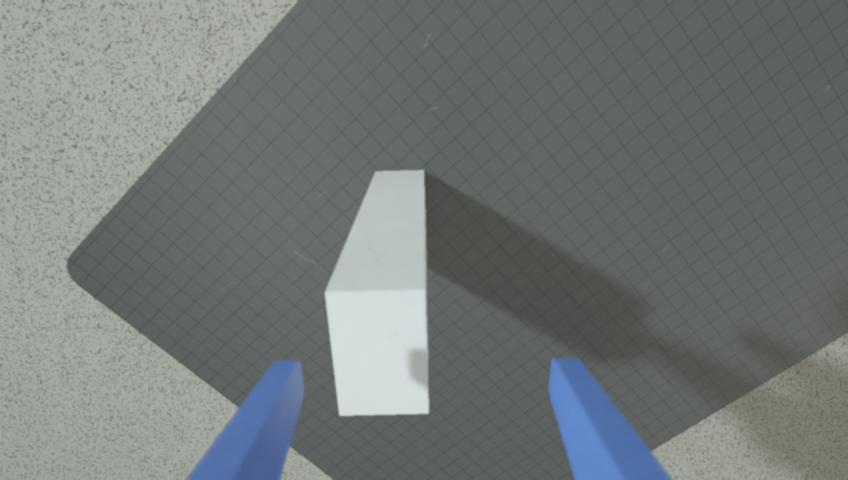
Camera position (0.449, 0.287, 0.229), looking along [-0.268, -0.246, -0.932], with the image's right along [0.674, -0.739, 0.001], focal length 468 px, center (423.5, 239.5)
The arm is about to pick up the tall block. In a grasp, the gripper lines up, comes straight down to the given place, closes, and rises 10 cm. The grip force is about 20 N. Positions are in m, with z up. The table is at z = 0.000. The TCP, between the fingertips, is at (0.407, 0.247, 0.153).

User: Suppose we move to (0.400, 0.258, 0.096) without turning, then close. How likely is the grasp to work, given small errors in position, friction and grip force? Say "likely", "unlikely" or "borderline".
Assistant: likely

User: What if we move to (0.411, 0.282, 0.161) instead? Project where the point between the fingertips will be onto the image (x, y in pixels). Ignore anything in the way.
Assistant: (283, 272)

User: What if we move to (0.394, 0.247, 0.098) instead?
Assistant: (397, 289)

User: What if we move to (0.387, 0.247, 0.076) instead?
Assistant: (389, 272)
